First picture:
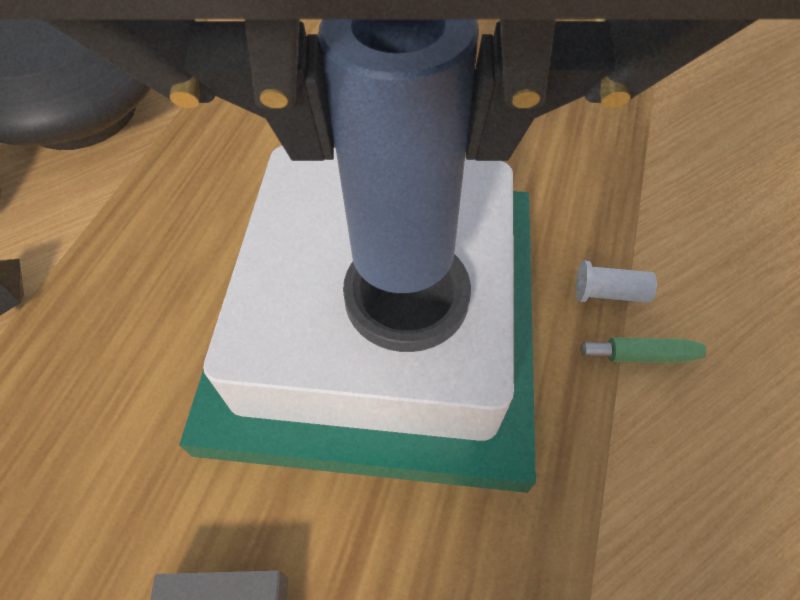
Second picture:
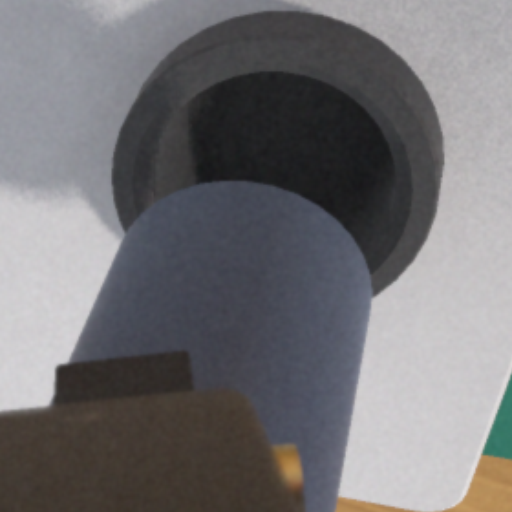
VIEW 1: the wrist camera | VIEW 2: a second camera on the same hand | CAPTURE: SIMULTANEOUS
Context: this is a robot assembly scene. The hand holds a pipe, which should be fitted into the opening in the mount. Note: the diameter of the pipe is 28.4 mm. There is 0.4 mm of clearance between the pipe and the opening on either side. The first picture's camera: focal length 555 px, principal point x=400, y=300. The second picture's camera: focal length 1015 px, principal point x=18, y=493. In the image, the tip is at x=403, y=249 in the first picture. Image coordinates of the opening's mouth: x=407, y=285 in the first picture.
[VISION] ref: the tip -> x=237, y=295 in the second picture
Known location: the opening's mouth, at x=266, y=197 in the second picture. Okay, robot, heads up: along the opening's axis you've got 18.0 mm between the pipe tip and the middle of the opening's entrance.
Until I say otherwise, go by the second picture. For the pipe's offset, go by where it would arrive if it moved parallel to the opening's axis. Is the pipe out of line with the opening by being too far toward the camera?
No
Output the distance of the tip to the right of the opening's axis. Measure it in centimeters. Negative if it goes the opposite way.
+0.04
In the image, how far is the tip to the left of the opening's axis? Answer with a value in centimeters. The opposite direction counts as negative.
-0.04
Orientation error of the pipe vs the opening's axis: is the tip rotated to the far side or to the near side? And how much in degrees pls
1° to the near side
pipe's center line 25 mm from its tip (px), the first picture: x=401, y=186
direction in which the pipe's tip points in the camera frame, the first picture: [0.02, 0.52, 0.85]
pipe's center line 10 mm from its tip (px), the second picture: x=219, y=353
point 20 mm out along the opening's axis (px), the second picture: x=233, y=296
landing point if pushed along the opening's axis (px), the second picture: x=266, y=206
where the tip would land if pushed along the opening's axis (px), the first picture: x=402, y=285
